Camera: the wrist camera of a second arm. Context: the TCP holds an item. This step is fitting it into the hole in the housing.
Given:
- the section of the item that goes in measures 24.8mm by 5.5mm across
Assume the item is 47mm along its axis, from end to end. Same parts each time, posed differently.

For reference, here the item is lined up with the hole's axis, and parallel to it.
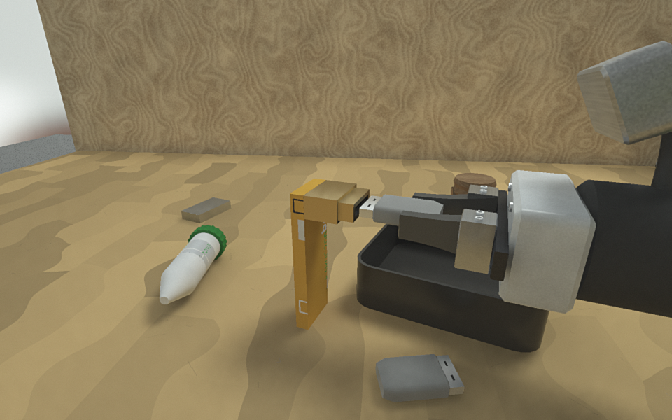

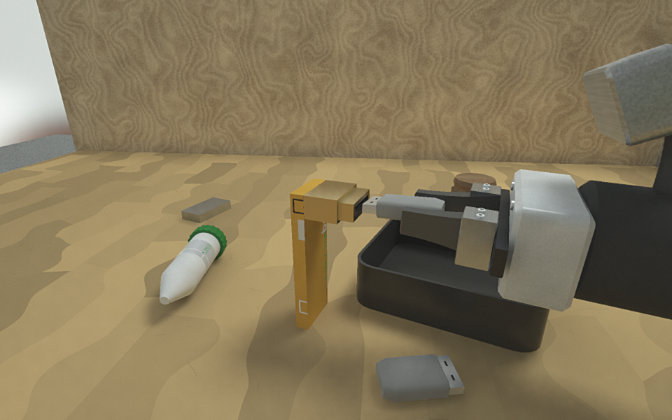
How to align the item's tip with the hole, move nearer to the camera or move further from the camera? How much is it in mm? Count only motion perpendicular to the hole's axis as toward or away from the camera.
2.3 mm nearer
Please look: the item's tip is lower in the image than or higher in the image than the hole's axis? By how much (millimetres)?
1.2 mm higher
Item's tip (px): [367, 204]
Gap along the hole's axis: 2.9 mm

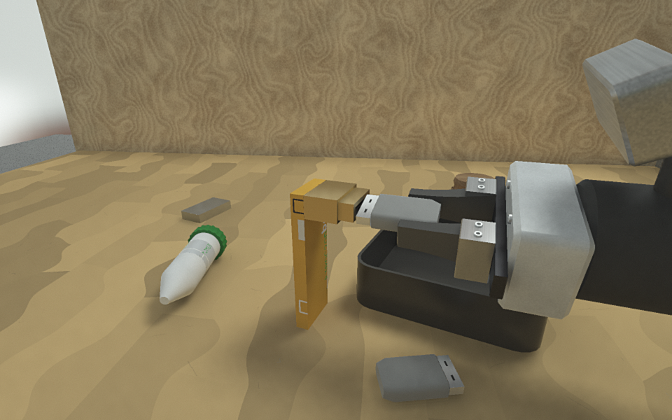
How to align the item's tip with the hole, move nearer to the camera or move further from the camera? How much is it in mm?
4.8 mm further
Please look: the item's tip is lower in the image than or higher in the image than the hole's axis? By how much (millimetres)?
2.2 mm lower
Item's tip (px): [361, 208]
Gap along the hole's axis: 1.6 mm

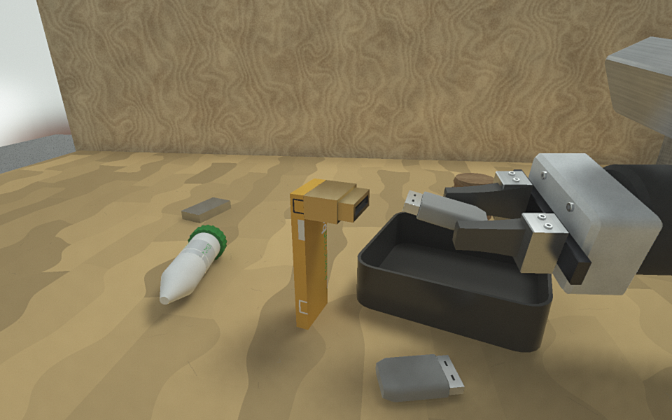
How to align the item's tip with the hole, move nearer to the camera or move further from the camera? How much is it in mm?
3.0 mm further
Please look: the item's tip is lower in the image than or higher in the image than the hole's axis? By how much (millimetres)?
6.8 mm higher
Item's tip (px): [405, 200]
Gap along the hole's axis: 27.8 mm

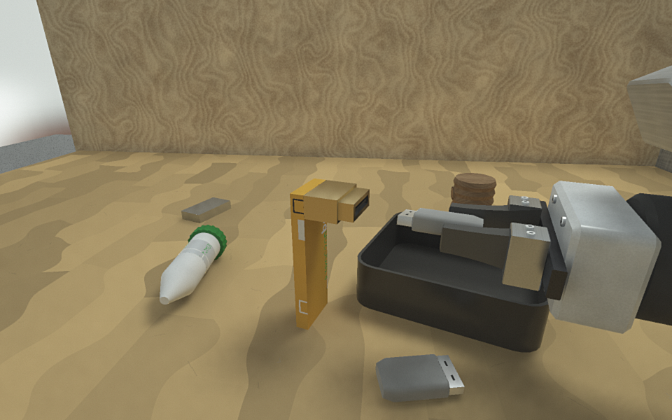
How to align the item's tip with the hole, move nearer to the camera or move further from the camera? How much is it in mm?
1.1 mm nearer
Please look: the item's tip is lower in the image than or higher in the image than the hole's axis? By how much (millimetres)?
3.4 mm lower
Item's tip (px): [401, 216]
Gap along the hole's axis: 25.9 mm

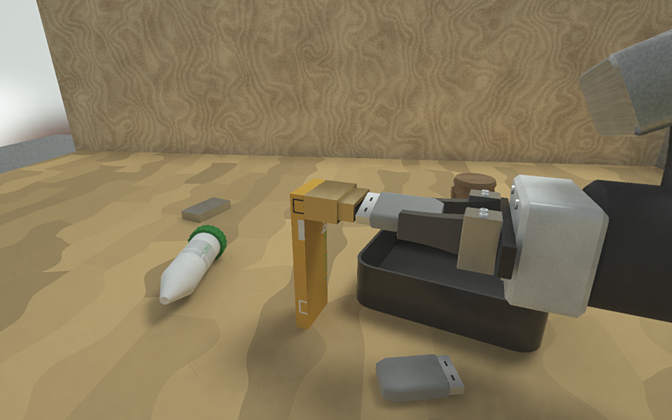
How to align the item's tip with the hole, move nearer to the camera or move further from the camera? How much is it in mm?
11.2 mm further
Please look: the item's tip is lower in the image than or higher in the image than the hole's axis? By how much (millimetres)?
1.2 mm lower
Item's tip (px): [362, 207]
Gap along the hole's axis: 3.7 mm

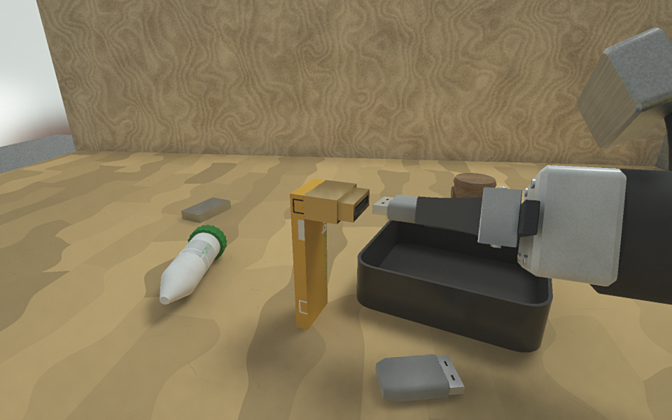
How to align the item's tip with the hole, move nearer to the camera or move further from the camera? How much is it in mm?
4.7 mm further
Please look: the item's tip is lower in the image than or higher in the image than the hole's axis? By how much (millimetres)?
1.7 mm higher
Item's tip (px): [378, 204]
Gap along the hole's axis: 11.8 mm

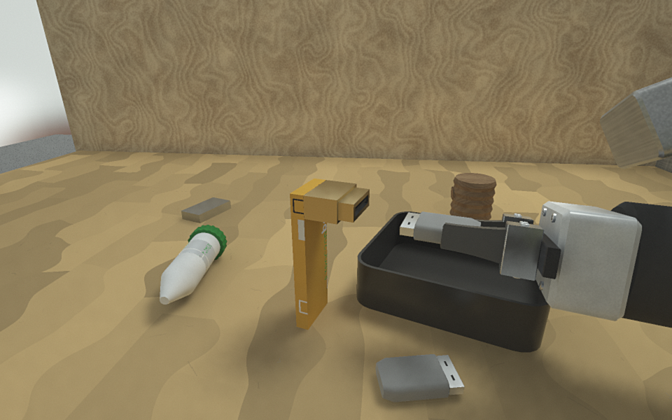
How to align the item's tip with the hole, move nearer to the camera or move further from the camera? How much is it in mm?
17.5 mm nearer
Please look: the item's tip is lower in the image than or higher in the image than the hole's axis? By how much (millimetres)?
7.4 mm lower
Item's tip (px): [404, 223]
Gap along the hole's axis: 25.0 mm
